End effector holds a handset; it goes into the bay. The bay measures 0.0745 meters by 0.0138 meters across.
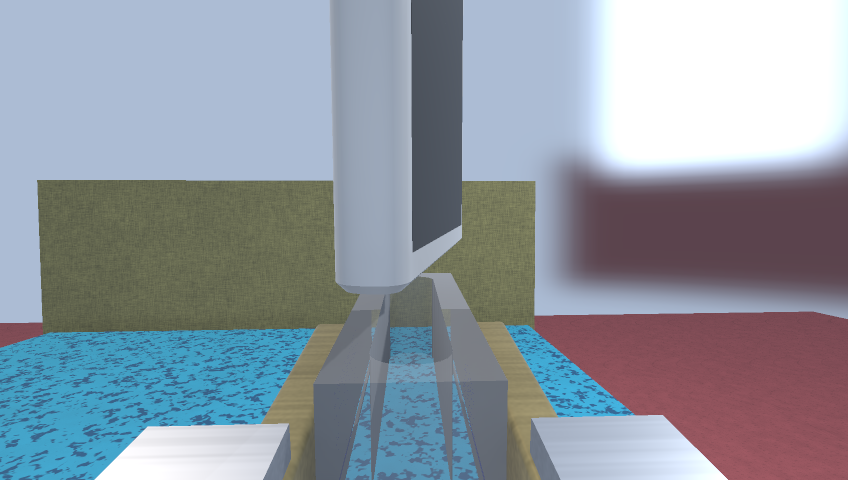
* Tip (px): (420, 258)
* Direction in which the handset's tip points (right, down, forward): [0.00, 1.00, 0.10]
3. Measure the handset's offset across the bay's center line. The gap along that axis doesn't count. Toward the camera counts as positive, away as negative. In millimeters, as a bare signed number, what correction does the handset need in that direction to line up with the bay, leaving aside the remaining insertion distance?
-13
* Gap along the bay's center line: 13 mm
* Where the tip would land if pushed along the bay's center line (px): (420, 320)
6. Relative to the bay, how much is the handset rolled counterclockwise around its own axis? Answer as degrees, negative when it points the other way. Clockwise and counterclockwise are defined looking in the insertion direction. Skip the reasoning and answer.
-13
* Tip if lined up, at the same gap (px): (410, 250)
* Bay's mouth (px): (411, 304)
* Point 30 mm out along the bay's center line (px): (410, 177)
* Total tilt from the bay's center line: 0°
